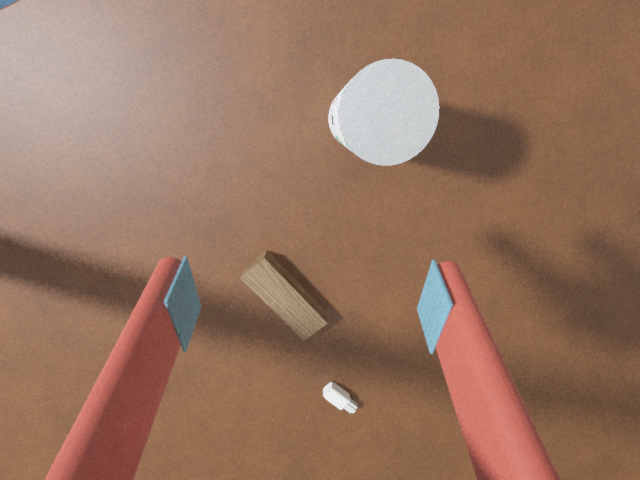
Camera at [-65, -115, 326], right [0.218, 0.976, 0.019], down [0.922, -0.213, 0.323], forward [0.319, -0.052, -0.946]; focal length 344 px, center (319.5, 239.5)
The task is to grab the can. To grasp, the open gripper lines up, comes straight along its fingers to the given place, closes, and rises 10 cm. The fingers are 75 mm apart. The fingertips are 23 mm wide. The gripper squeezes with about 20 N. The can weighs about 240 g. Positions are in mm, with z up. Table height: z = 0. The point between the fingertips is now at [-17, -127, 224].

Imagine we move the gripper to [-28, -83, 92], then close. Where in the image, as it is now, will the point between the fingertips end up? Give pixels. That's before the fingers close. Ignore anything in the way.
[371, 168]

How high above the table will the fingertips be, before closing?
92 mm

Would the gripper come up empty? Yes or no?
Yes

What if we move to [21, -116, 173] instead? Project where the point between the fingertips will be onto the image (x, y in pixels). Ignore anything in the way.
[348, 299]

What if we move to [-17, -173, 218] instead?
[181, 303]

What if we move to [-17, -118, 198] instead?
[331, 250]

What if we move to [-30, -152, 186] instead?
[245, 228]
